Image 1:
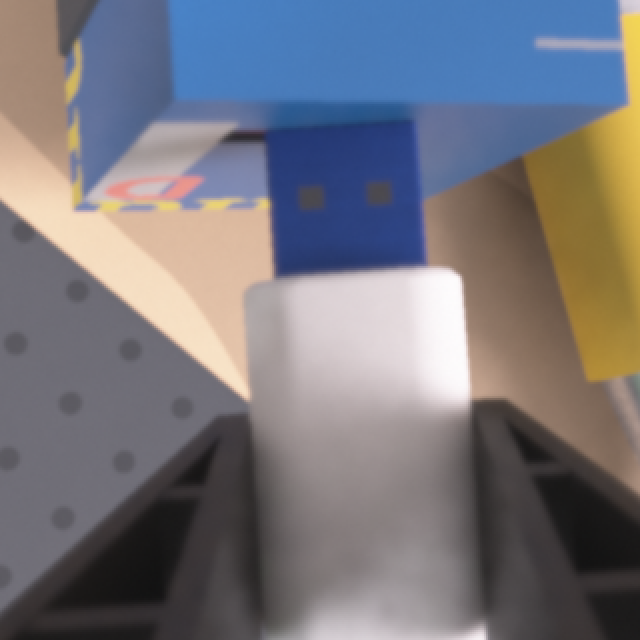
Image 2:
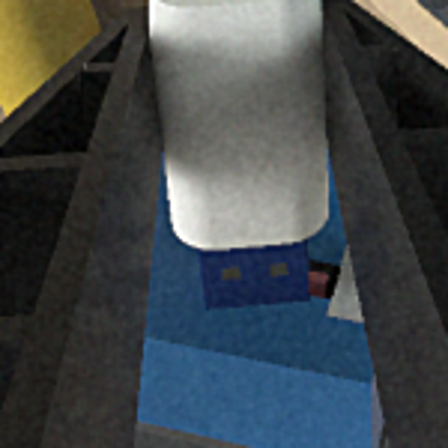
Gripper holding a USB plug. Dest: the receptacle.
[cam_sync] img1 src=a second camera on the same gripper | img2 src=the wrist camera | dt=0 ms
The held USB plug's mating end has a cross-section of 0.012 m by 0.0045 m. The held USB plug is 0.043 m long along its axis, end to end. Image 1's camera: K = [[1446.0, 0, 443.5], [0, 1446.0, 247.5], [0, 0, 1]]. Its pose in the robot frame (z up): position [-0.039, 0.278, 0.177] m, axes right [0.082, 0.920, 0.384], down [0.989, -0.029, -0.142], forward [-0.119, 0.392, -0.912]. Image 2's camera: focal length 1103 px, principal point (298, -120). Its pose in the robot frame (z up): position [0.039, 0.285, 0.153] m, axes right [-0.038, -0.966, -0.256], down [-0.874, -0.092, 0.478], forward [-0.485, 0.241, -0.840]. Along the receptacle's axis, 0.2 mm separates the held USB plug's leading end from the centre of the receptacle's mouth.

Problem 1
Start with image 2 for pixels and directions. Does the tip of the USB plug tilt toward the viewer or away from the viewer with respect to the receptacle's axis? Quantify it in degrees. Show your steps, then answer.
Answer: If it were straight, the USB plug would be seen about 41° from end-on
It's seen about 41° from end-on
Its tail end leans 41 - 41 = 0°
Answer: 0 deg
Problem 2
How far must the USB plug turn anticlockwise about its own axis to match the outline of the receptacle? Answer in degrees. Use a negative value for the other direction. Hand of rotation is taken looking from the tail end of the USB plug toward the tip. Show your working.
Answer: Across its tip, its midline runs from (204, 295) to (308, 286)
Matched to the receptacle, that would run from (207, 281) to (307, 300)
So it's rolled about 19° anticlockwise
Answer: -19
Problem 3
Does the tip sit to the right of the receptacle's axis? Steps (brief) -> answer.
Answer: Tip at (256, 291), receptacle at (285, 272)
Gap along the axis ≈ 0.2 mm
Pushed straight in, it lands at (256, 292)
Its miss has a component of 29.7 px to the left
Scale that way ≈ 8.64 px/mm
Offset = 29.7 / 8.64 = 3.4 mm
Answer: no
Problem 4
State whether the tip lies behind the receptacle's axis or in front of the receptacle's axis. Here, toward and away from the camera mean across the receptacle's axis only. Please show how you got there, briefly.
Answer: Image 2: tip at (256, 291), receptacle at (285, 272)
Image 1: tip at (340, 129), receptacle at (298, 136)
Let g be the gap along the axis, d the offset away from image 2's camera, and s the offset to the right in image 2
s ≈ -3.4 mm
In image 2 it looks -1.7 mm out along the axis: 0.66 g + 0.75 d + 0.01 s = -1.7
In image 1 it looks -0.3 mm out along the axis: 0.98 g + 0.2 d + 0.01 s = -0.3
Solving: g = 0.2 mm, d = -2.4 mm
Answer: in front
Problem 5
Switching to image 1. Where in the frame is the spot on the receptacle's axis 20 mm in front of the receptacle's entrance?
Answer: (316, 382)
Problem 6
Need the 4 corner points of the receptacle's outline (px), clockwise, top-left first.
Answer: (215, 143), (231, 129), (381, 130), (361, 143)
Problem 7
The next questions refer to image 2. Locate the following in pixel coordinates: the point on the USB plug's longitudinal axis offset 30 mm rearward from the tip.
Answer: (241, 85)
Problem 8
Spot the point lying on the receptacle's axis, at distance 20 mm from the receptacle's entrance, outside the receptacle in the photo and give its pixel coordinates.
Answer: (277, 143)
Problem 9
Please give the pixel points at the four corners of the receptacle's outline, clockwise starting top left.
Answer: (240, 247), (342, 265), (332, 300), (227, 280)
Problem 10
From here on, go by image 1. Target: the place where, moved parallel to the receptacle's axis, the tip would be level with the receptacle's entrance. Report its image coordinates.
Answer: (340, 127)
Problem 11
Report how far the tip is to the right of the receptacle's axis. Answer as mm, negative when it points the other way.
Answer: +3.4
